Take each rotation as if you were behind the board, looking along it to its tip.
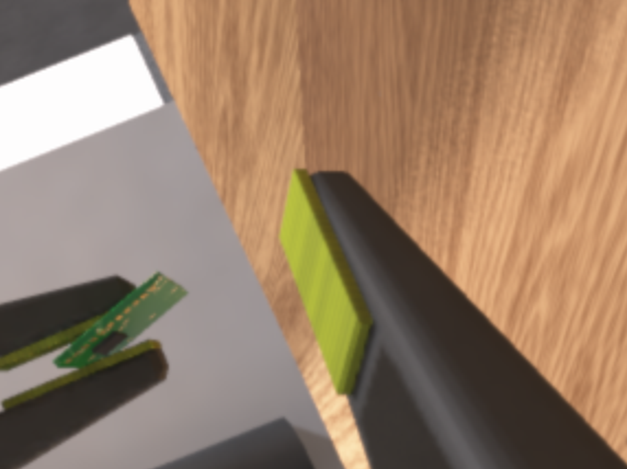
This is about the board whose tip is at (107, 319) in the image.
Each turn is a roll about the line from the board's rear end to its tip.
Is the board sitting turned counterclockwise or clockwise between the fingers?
clockwise

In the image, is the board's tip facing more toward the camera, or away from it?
toward

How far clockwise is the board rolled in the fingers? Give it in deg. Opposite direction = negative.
17
